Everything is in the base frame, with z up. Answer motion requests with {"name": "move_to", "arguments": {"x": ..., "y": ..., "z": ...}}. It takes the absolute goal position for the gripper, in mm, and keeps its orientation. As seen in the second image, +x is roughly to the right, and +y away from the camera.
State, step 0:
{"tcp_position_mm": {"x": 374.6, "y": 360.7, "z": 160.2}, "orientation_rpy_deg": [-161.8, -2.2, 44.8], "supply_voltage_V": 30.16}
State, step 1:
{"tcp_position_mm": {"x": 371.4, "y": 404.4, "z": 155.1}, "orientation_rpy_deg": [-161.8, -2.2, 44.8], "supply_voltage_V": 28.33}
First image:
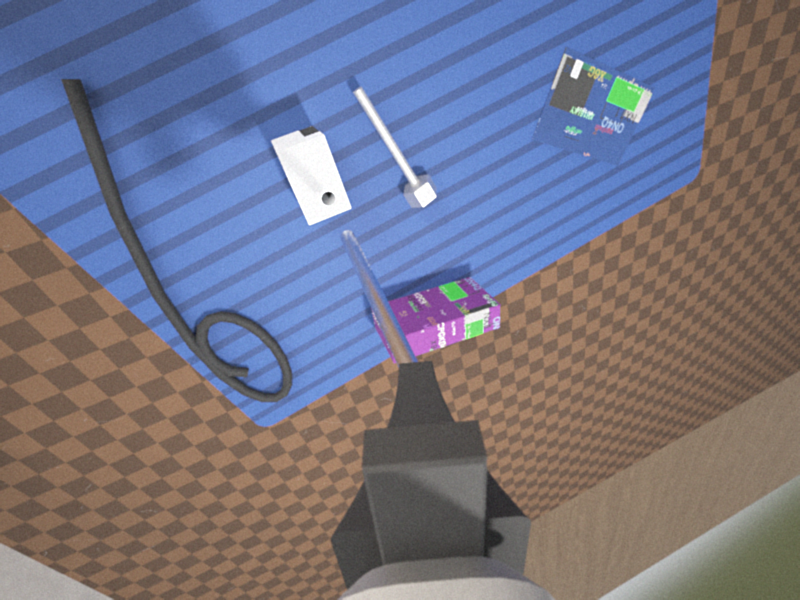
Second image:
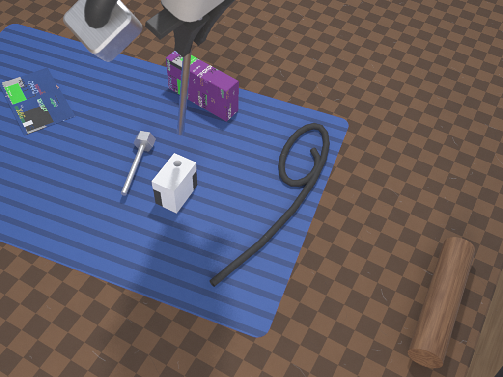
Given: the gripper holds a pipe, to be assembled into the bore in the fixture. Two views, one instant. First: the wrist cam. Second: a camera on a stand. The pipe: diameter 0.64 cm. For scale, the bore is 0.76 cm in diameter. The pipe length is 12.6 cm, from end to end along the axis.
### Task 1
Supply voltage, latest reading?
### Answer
28.33 V
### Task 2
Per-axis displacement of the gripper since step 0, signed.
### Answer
{"x": -3.2, "y": 43.7, "z": -5.1}
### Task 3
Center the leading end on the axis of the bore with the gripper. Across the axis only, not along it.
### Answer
{"name": "move_to", "arguments": {"x": 366.2, "y": 398.3, "z": 155.1}}
